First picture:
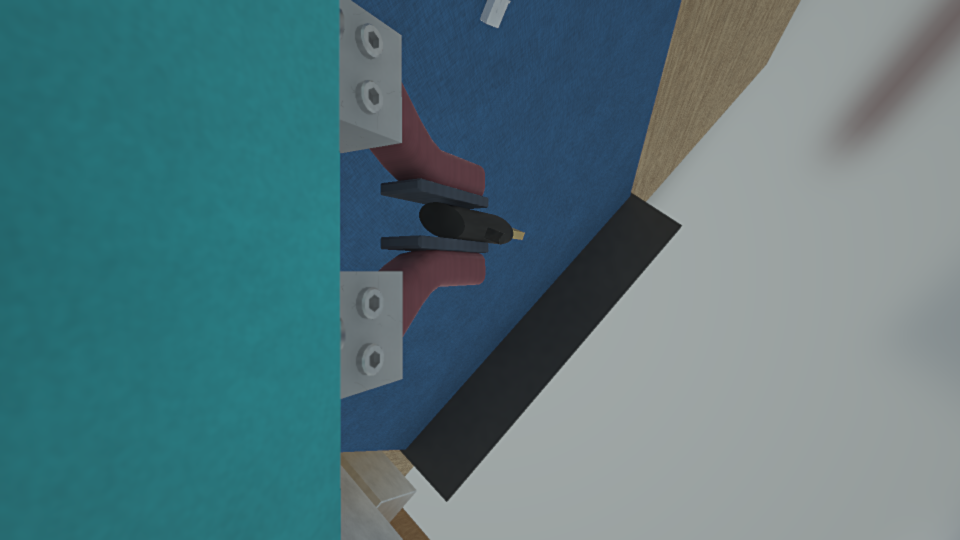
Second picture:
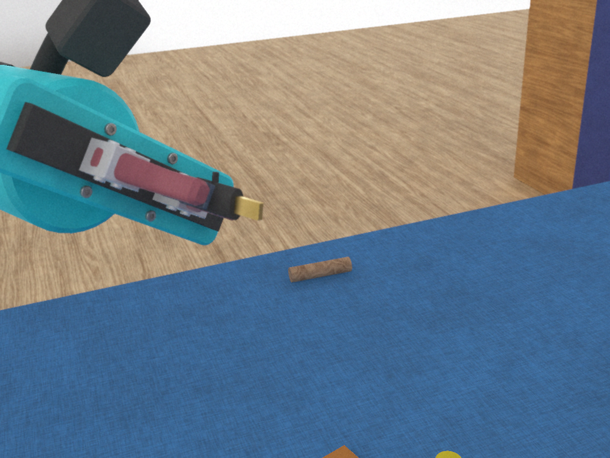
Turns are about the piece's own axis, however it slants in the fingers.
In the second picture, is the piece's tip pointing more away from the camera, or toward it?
toward
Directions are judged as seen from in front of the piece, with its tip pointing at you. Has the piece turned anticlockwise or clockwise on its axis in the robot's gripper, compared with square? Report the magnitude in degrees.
anticlockwise, 22°
